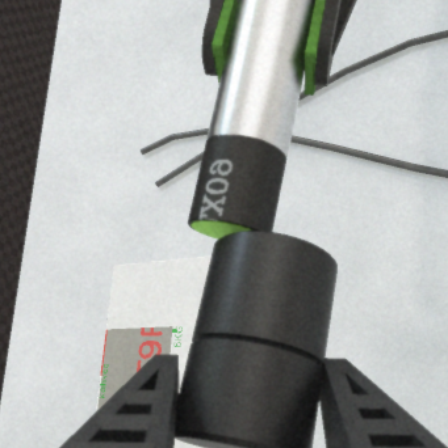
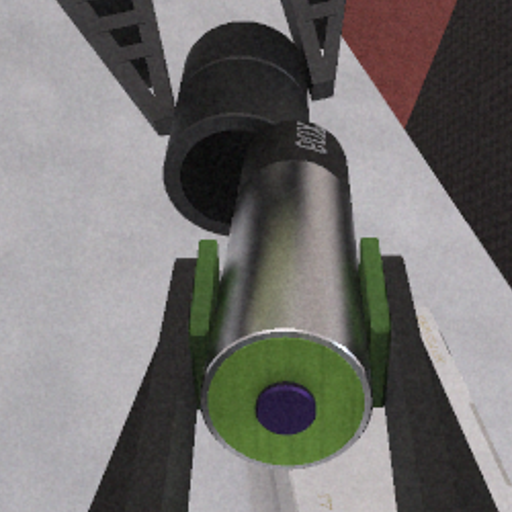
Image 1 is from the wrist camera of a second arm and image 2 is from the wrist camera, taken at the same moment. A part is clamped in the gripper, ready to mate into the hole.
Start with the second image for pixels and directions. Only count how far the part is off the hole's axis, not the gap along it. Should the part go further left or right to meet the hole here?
left
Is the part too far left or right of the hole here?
right
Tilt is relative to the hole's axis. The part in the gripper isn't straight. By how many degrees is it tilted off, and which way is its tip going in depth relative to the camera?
11°, tip away from the camera
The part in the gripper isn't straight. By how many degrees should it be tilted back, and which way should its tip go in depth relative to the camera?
11°, tip toward the camera
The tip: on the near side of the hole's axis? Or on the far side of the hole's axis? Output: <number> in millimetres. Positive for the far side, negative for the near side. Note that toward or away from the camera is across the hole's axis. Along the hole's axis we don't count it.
-4
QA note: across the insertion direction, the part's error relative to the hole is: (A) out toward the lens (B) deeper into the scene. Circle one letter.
A
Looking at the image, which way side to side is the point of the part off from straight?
Right
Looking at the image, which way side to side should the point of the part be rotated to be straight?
Left
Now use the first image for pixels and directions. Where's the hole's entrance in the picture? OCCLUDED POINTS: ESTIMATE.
(275, 258)
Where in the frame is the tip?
(228, 233)
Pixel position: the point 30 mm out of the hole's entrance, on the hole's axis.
(296, 143)
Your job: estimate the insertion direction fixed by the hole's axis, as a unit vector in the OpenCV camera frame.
[-0.20, 0.90, -0.38]
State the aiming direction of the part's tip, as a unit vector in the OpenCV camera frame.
[-0.20, 0.96, -0.19]
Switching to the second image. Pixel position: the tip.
(295, 168)
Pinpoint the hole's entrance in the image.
(237, 179)
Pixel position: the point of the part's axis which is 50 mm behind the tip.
(289, 325)
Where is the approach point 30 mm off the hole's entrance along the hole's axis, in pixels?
(229, 290)
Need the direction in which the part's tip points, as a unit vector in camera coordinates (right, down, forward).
[0.02, -0.41, 0.91]
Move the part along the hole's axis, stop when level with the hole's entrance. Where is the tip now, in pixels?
(295, 160)
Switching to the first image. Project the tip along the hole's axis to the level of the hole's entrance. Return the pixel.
(226, 244)
